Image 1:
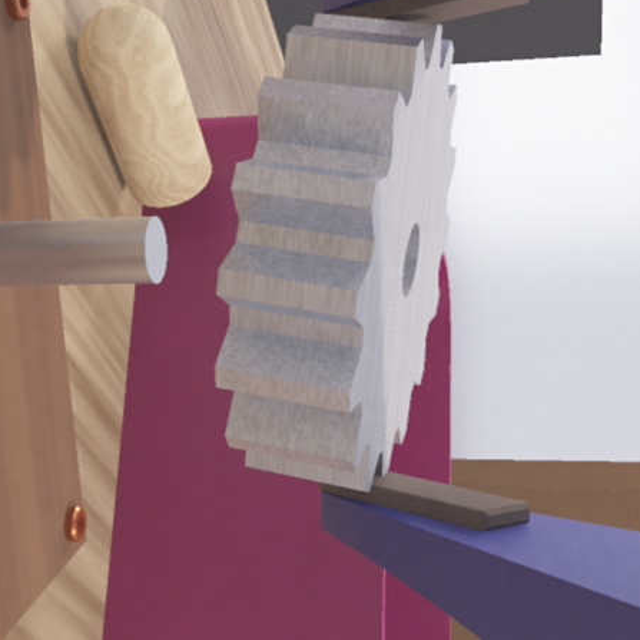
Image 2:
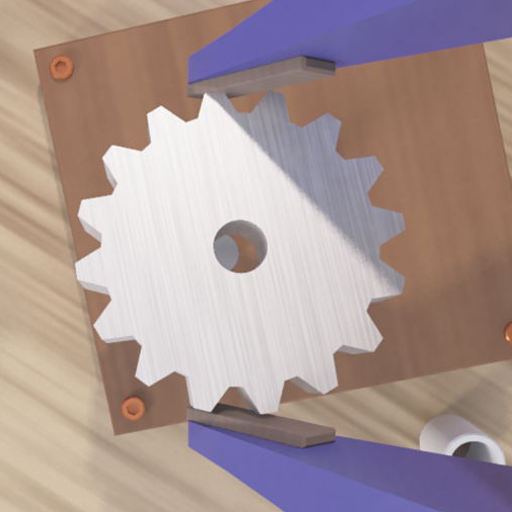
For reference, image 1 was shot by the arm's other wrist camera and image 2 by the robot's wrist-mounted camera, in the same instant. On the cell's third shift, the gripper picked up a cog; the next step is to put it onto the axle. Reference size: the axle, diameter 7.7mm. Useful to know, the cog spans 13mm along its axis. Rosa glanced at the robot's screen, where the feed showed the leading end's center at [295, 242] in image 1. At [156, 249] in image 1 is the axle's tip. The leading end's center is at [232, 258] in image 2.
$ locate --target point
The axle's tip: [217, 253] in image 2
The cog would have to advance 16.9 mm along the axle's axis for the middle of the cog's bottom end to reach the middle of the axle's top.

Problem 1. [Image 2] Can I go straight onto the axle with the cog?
Not yet. Swing the cog's tail end 3° left and 10° down in the image, pivoting on its leading end. Shift the cog 0.21 cm left. Then push it straight on.
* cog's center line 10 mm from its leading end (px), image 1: [383, 256]
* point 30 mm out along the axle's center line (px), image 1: [415, 242]
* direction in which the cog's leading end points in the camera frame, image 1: [-0.95, -0.15, 0.29]
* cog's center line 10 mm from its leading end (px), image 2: [238, 249]
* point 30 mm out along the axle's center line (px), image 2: [221, 259]
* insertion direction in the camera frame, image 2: [0.07, -0.03, 1.00]
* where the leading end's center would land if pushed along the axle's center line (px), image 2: [229, 255]
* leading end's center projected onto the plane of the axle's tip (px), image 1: [149, 246]
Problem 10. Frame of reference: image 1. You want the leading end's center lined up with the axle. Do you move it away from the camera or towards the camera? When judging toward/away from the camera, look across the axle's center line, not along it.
away
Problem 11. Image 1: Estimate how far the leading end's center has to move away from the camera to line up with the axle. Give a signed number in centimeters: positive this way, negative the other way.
0.21
